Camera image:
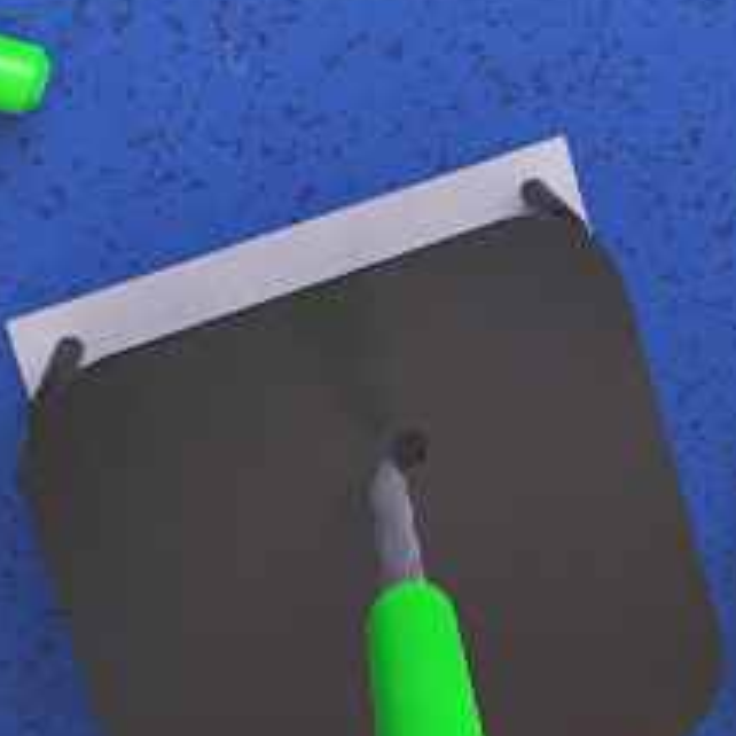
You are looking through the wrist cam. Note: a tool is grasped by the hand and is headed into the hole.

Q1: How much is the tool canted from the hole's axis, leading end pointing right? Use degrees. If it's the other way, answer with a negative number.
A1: 2

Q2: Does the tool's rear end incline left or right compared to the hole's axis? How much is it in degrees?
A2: left, 2°

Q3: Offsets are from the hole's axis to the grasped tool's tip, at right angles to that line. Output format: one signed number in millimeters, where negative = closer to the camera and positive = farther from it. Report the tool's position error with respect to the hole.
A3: -1.2

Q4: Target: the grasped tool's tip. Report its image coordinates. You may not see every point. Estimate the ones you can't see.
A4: (383, 460)

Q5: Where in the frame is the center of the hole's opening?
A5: (409, 448)

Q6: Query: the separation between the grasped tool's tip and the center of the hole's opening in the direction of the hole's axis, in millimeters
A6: 3.0 mm

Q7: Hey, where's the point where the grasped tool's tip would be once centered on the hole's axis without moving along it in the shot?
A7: (412, 458)

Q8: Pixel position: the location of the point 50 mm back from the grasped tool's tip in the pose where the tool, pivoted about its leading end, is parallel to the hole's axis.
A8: (446, 714)

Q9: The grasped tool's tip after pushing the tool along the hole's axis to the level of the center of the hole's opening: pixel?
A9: (381, 450)

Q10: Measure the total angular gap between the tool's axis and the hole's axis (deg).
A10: 2°
